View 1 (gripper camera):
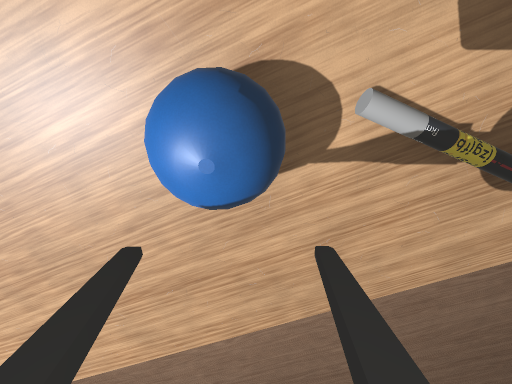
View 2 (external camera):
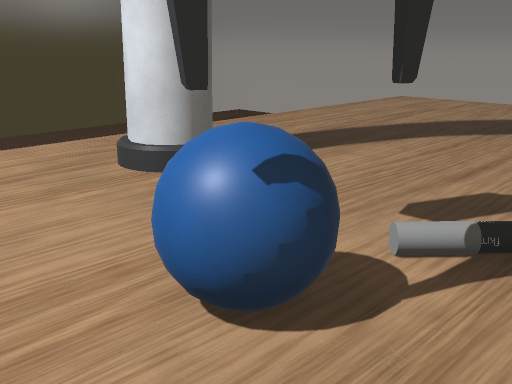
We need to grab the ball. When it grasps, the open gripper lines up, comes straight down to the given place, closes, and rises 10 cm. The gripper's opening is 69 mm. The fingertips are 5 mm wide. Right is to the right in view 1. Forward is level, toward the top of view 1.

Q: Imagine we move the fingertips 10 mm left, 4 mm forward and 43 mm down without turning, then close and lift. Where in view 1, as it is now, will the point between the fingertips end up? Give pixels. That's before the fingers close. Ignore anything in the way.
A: (218, 191)

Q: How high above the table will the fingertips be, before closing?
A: 44 mm

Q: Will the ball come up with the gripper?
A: No.
